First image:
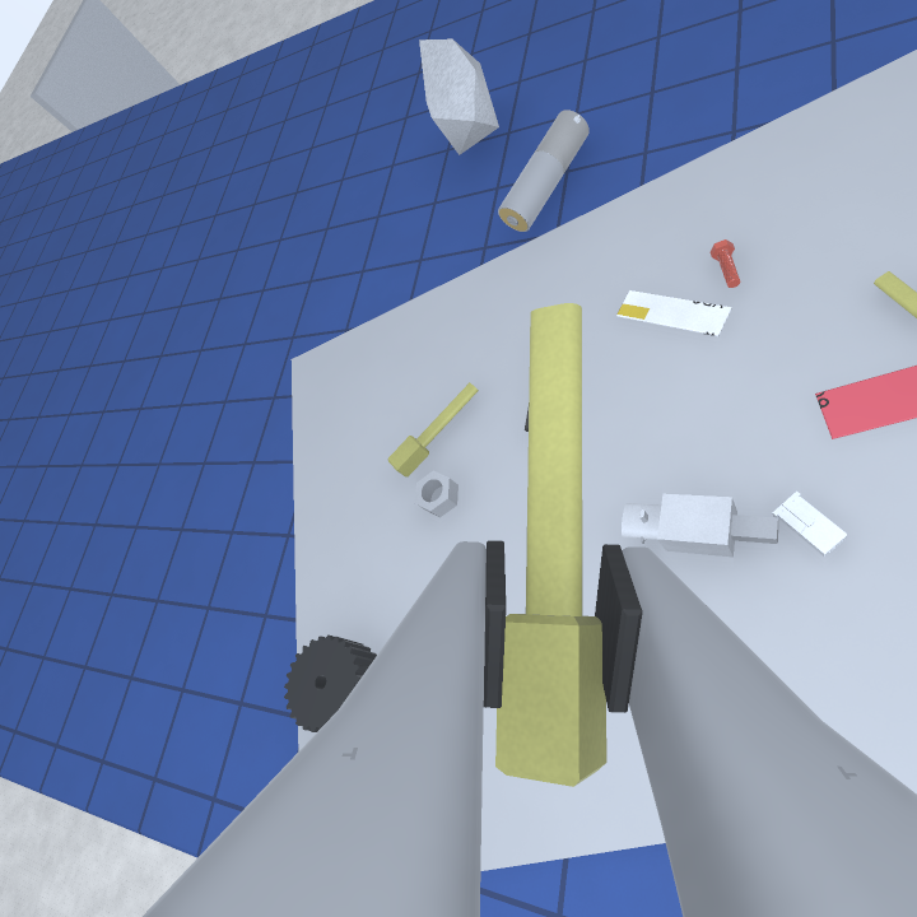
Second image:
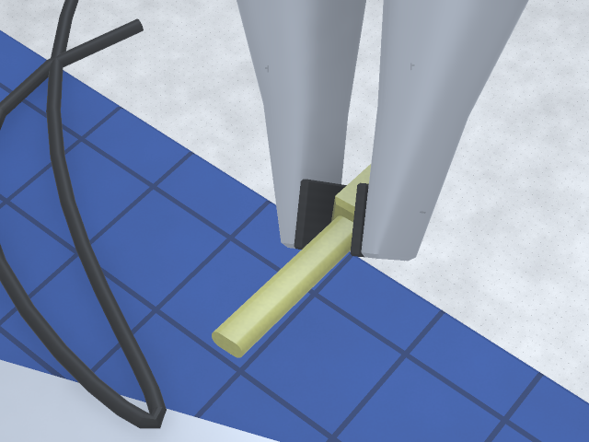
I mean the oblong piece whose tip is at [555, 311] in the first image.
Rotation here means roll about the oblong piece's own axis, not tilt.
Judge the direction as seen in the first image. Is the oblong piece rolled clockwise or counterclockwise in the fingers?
counterclockwise
